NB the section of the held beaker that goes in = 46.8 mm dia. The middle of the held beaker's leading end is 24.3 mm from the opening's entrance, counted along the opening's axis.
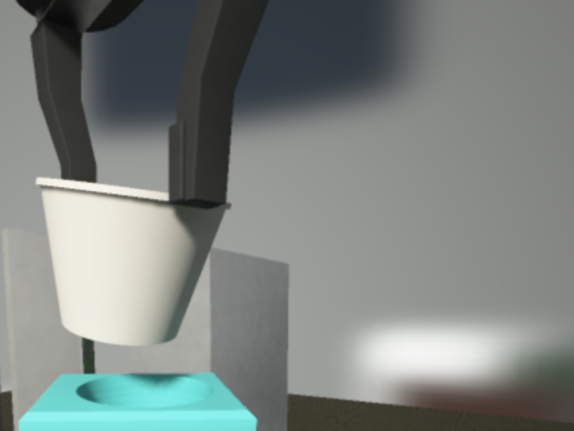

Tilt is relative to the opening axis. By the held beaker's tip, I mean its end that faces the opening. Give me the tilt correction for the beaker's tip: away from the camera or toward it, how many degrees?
Toward the camera, 12°
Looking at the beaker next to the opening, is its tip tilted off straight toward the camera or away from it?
Its tip is tilted off away from the camera.
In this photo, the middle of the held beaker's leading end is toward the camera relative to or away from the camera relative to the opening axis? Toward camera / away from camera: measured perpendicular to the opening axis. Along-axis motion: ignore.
away
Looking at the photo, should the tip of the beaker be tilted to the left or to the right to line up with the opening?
To the right.
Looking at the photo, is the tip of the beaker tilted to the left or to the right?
To the left.
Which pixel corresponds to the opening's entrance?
(144, 388)
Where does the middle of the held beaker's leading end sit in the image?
(120, 325)
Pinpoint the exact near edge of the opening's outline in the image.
(147, 407)
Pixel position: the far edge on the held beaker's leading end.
(122, 310)
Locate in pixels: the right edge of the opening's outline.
(212, 387)
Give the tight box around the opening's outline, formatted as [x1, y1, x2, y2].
[75, 374, 213, 407]
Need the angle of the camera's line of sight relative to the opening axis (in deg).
76°
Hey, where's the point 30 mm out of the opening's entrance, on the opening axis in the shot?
(144, 312)
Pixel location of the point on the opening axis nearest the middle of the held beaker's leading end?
(144, 326)
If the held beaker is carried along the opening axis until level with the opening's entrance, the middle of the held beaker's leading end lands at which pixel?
(121, 383)
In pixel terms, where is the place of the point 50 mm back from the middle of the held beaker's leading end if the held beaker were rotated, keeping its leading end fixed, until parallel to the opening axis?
(118, 196)
